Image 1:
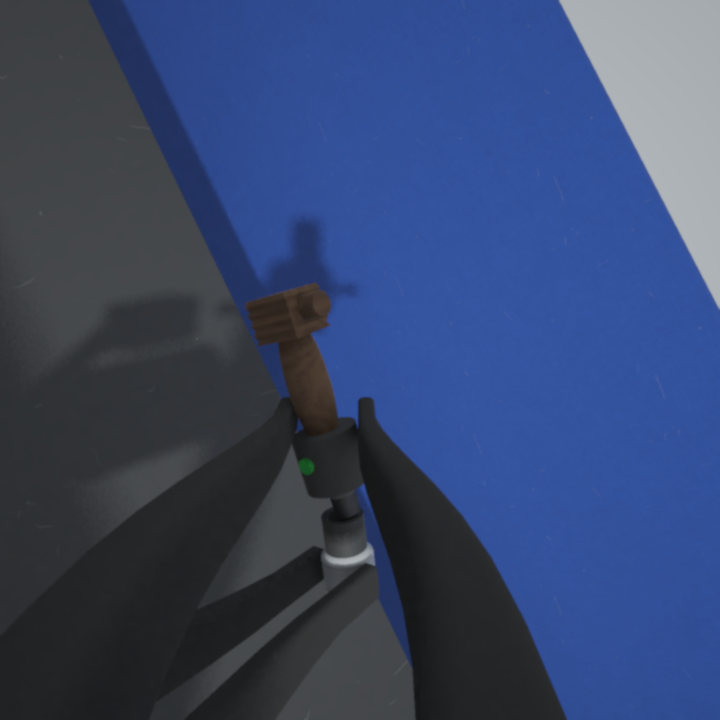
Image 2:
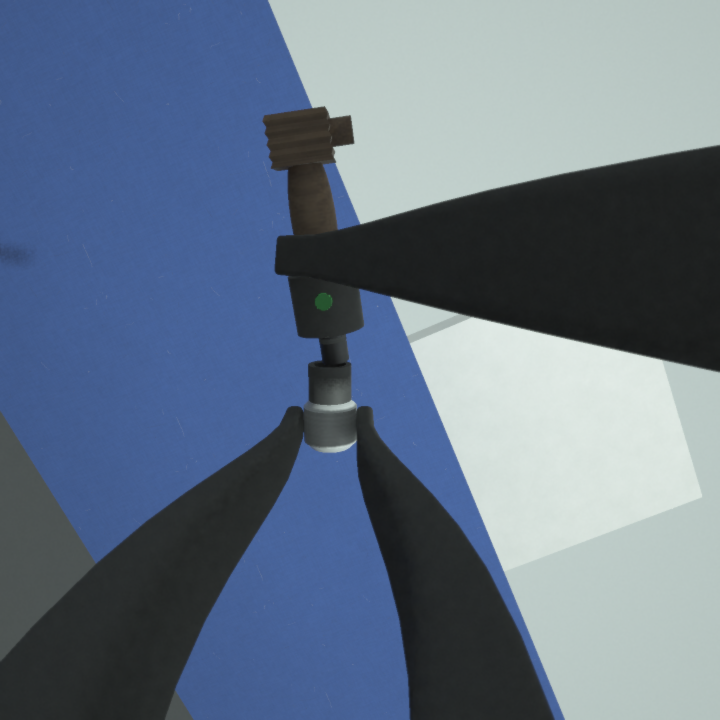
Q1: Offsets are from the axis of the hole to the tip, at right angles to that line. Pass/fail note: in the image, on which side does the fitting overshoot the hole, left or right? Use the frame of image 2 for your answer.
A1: Right
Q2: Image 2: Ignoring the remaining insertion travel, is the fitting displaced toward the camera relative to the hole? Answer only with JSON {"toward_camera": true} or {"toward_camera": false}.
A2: {"toward_camera": false}
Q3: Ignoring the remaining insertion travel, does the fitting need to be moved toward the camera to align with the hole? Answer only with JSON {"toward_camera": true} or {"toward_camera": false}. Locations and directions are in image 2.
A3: {"toward_camera": true}
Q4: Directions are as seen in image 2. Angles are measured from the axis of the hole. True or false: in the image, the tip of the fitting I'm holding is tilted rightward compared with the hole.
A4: True
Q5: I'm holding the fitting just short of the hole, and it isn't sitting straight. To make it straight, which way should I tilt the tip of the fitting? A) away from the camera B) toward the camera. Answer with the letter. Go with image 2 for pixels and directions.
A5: B
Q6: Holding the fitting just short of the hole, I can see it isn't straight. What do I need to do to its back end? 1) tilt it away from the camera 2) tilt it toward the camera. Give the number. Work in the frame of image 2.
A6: 1
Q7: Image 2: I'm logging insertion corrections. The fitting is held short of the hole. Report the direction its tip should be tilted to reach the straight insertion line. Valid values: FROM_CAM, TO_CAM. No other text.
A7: TO_CAM
